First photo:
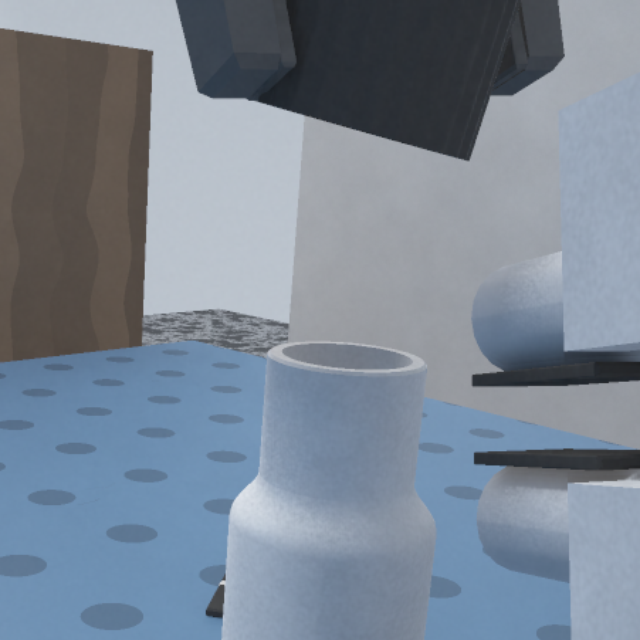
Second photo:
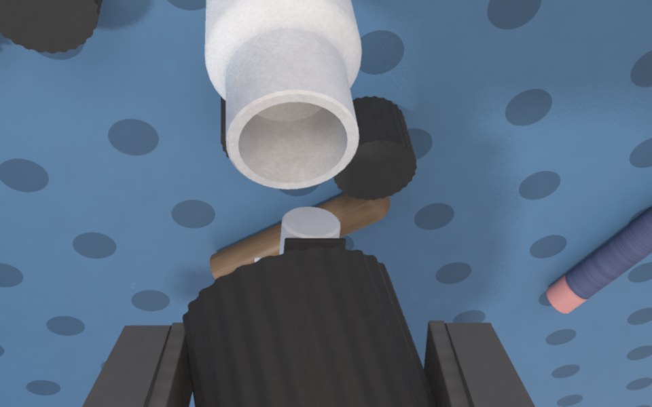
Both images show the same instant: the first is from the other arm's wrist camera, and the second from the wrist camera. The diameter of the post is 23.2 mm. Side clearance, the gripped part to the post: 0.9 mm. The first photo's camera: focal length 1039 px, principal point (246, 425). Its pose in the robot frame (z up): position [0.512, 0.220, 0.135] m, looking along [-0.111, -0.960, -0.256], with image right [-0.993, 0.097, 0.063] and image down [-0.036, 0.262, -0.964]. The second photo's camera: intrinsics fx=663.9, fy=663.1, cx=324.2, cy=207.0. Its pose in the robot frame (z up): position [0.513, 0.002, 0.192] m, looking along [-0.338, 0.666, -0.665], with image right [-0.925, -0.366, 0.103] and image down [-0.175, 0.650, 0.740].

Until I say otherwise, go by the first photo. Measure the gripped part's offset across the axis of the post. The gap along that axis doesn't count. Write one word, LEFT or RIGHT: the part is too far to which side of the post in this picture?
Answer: LEFT
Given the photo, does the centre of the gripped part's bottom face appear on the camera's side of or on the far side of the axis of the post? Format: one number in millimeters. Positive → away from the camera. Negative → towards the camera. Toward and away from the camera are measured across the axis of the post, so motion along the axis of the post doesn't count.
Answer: -3.8
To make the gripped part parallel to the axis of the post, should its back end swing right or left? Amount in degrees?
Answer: left, 12°
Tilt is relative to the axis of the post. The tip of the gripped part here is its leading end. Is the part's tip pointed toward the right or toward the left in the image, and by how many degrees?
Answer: Toward the left, 12°
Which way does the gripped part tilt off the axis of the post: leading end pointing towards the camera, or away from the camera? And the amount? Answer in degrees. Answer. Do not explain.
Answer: away, 1°
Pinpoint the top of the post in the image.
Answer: (347, 355)
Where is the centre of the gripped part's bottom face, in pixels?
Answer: (358, 130)
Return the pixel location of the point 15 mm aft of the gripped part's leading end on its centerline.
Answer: (392, 14)
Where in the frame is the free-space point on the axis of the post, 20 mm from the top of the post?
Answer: (359, 215)
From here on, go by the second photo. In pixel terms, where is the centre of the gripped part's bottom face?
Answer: (288, 305)
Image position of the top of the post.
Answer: (293, 144)
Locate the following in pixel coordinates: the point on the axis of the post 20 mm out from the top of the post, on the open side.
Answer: (302, 232)
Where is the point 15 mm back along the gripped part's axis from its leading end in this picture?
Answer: (314, 404)
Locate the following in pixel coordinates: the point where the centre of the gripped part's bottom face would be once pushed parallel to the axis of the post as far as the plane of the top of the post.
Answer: (276, 156)
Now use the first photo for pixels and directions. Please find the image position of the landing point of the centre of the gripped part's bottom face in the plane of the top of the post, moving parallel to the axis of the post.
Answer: (338, 360)
